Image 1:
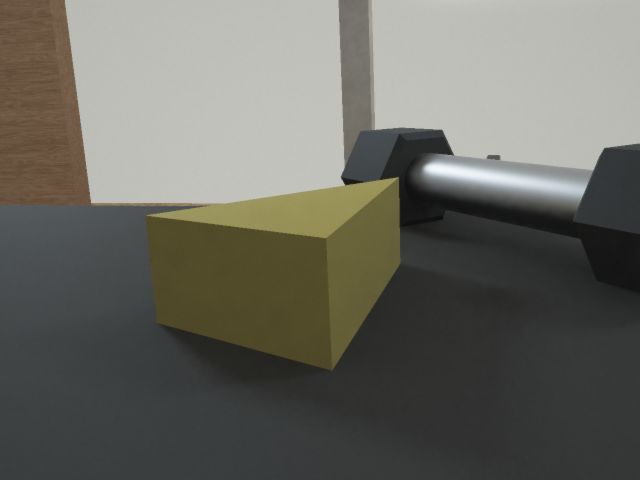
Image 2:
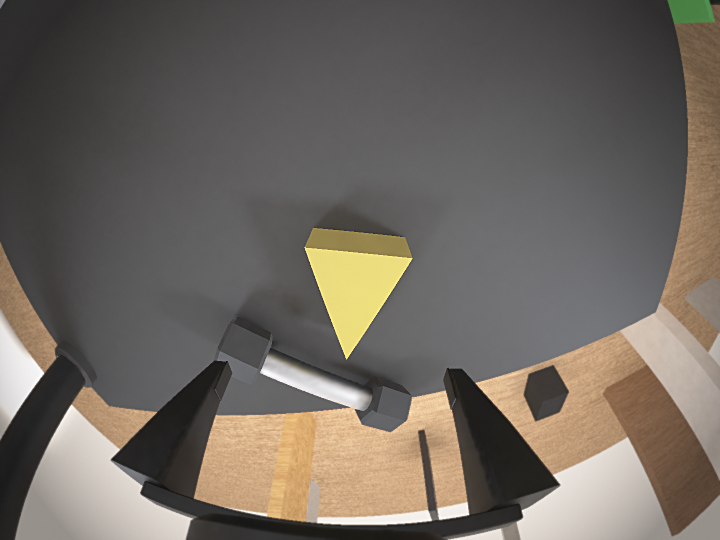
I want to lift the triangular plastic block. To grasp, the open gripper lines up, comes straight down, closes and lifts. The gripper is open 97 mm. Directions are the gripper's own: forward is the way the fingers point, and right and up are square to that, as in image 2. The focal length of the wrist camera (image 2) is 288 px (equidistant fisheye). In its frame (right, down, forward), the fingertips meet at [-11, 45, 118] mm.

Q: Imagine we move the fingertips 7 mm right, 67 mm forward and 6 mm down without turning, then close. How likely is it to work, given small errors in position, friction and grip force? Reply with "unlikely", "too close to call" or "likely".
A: too close to call
